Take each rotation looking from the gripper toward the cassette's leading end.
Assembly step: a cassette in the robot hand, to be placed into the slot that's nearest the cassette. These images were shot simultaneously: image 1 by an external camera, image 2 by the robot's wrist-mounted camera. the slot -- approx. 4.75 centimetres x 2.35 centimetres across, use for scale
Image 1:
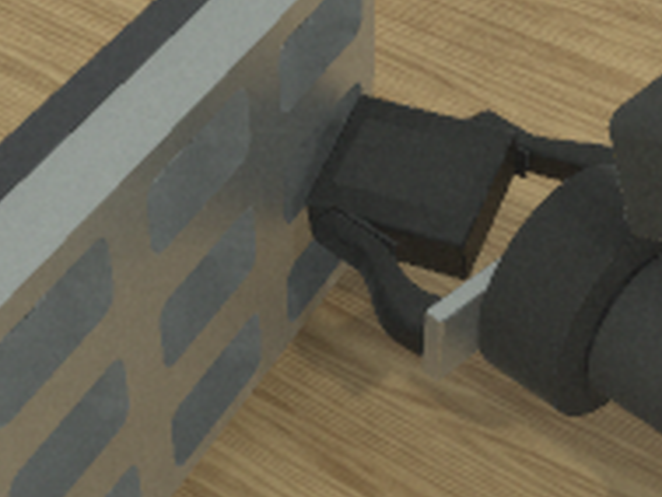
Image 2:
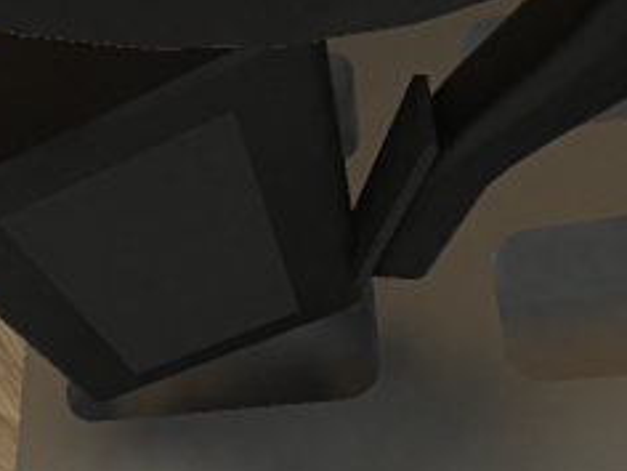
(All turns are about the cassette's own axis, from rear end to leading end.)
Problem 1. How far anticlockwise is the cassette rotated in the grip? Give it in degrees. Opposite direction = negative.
+15
